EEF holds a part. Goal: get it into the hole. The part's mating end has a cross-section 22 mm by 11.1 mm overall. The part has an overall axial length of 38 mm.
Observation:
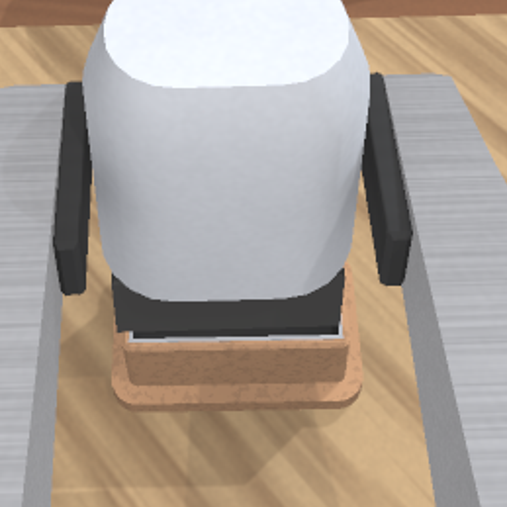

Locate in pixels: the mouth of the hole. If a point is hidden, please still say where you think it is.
[234, 286]
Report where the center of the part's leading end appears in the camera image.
[225, 279]
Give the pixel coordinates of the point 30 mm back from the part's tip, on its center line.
[226, 88]
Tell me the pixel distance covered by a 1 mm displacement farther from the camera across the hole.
8.6
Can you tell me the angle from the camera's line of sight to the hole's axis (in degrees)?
25°
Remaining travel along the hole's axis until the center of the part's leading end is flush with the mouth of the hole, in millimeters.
10.6 mm
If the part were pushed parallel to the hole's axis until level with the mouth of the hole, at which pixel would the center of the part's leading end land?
[227, 323]
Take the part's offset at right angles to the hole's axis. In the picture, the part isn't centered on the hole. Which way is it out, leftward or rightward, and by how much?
Leftward, 0.9 mm
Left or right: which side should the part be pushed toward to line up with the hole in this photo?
right
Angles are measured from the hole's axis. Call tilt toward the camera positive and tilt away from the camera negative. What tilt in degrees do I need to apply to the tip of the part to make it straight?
-6°
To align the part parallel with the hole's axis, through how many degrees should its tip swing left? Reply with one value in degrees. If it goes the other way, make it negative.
-1
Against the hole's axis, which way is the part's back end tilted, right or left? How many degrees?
right, 1°
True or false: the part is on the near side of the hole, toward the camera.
True
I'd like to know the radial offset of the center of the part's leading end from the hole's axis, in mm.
4.3 mm
